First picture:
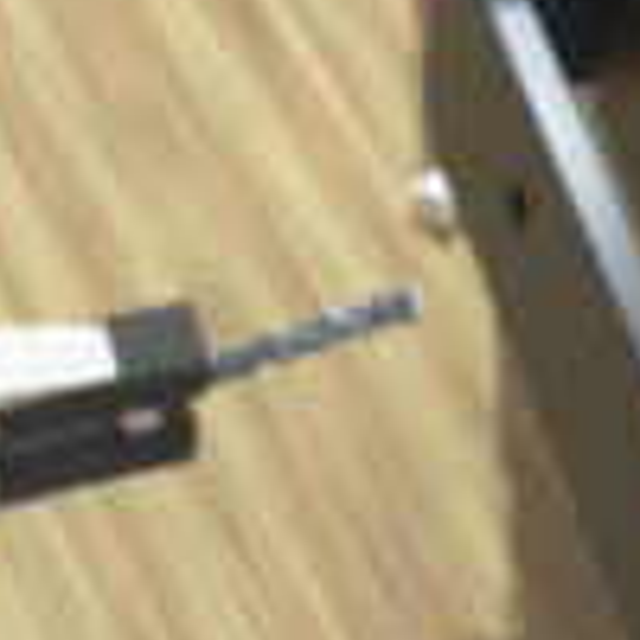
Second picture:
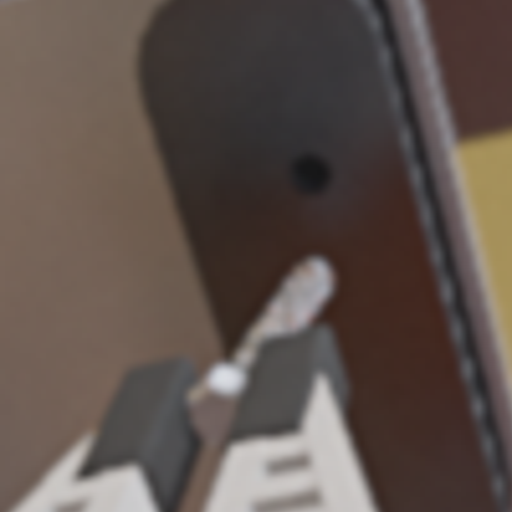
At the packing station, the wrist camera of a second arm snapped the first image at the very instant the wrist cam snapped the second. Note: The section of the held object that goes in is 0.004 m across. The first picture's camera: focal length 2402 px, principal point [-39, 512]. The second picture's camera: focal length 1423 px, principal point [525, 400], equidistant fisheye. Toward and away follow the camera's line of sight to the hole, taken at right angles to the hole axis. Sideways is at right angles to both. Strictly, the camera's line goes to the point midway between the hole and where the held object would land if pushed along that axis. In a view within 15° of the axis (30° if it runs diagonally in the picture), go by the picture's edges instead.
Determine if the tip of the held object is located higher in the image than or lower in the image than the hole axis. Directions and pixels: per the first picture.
lower

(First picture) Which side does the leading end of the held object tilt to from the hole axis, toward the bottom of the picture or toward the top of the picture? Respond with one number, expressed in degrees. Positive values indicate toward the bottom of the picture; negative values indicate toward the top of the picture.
-6

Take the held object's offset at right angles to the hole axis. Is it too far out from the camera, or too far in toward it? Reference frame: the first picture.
Too far in toward the camera, 3 mm.

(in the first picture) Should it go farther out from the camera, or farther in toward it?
Farther out from the camera, 3 mm.

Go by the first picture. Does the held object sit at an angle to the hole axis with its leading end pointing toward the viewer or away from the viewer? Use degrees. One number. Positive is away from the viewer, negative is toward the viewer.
-9

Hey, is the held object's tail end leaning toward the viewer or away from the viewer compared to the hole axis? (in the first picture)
away

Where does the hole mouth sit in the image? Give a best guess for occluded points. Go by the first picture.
[517, 204]

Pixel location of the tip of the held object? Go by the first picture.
[416, 300]

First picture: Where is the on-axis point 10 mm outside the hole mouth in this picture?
[418, 226]

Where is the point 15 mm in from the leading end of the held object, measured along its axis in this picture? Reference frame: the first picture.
[265, 352]

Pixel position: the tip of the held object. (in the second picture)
[314, 278]

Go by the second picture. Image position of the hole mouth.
[310, 175]

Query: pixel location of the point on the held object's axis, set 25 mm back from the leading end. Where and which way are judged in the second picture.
[237, 393]

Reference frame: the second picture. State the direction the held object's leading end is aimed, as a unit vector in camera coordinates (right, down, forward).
[0.16, -0.49, 0.85]

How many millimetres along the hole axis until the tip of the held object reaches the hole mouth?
13 mm

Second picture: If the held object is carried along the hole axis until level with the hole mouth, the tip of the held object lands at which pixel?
[326, 237]

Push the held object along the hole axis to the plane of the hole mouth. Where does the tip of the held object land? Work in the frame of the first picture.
[544, 271]

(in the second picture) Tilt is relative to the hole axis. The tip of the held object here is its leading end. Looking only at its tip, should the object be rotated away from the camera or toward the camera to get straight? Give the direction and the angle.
Away from the camera, 7°

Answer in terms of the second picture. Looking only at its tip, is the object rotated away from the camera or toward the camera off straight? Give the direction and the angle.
Toward the camera, 7°
